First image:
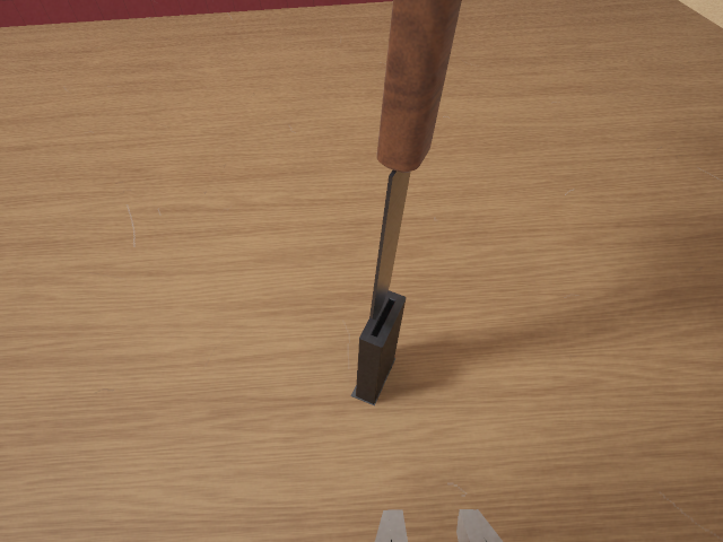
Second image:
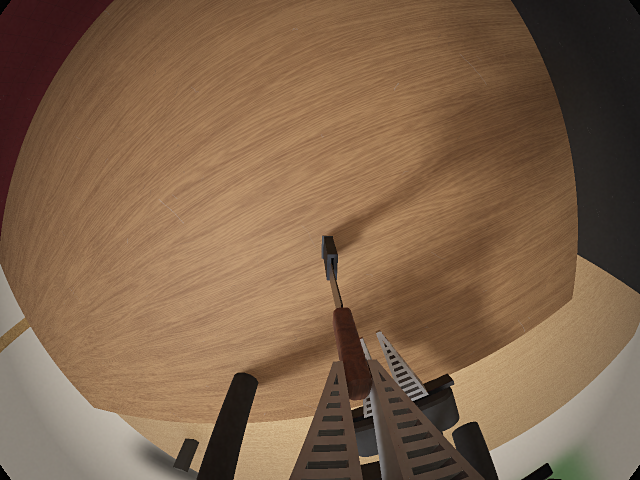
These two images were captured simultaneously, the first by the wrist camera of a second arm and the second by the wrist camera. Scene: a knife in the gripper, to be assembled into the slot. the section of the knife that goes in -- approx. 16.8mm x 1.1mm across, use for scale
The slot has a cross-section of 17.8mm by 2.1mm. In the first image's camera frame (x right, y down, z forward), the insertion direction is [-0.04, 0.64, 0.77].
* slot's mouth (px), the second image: (332, 267)
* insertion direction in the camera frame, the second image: [-0.04, -0.33, 0.94]
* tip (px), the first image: (378, 313)
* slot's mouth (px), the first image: (383, 316)
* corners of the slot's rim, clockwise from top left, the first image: (389, 298), (394, 300), (376, 336), (371, 334)
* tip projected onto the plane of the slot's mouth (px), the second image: (329, 267)

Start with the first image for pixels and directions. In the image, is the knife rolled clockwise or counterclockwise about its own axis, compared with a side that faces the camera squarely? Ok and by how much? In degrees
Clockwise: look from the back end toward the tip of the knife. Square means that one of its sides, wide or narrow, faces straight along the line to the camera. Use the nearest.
15° clockwise

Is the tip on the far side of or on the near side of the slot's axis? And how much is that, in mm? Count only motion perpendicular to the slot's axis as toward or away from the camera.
0.5 mm to the far side
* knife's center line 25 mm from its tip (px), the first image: (385, 270)
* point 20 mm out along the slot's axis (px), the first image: (388, 284)
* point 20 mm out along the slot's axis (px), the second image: (334, 278)

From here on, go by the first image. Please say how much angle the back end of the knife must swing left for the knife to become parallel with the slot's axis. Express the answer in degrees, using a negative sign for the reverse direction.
1
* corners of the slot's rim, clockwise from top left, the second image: (331, 258), (333, 258), (333, 276), (330, 276)
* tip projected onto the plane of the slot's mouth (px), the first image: (377, 315)
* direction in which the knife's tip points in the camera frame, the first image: [-0.06, 0.64, 0.77]
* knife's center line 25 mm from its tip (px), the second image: (333, 282)
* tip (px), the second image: (329, 268)
